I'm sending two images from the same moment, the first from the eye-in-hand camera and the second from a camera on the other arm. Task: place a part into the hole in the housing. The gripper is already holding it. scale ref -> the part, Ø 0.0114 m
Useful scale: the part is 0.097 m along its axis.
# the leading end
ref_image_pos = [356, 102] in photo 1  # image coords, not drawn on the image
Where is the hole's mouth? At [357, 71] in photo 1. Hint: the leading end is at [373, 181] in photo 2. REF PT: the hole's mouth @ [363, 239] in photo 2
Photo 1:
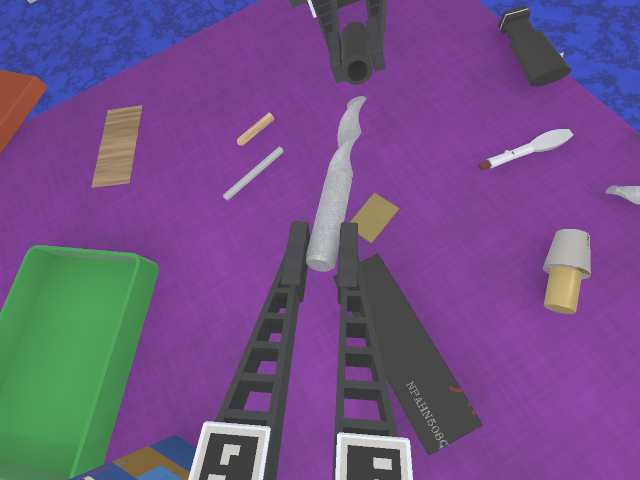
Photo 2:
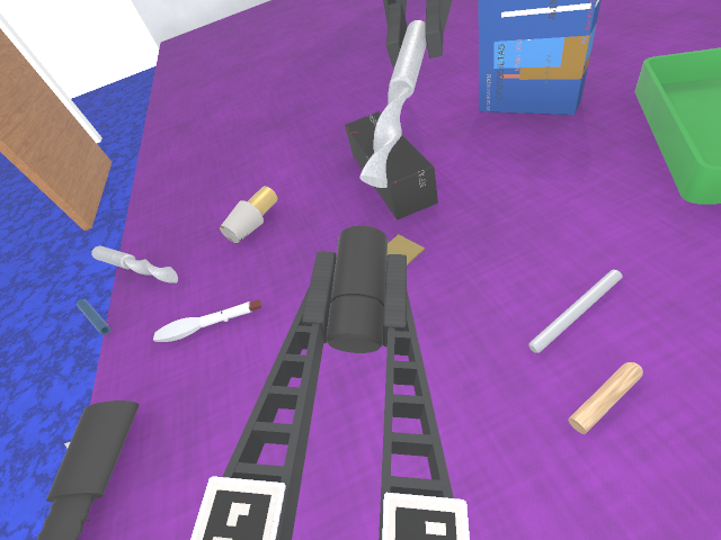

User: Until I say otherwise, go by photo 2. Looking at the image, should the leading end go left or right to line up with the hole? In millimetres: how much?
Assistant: Left, 2 mm
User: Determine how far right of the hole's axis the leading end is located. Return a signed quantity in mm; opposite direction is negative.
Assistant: +2
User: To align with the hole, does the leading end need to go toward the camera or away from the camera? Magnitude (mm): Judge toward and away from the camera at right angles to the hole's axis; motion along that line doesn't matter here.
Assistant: 0 mm
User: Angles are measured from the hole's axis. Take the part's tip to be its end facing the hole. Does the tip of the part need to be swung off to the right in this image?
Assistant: Yes.
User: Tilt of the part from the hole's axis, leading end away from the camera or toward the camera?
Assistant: Away
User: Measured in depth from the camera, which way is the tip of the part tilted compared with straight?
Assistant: Away from the camera
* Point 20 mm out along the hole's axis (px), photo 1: [359, 92]
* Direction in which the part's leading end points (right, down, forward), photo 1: [0.20, -0.84, 0.51]
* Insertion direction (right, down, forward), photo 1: [0.02, -0.85, 0.53]
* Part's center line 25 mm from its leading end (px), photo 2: [387, 135]
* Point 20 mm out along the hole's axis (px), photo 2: [367, 195]
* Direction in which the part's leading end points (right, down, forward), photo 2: [-0.24, 0.88, -0.41]
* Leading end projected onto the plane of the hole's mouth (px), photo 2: [369, 239]
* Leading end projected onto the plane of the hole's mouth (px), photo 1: [354, 72]
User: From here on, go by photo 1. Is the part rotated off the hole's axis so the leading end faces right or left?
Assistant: Right
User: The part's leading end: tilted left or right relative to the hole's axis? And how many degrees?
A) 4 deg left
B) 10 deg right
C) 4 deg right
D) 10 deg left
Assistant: B
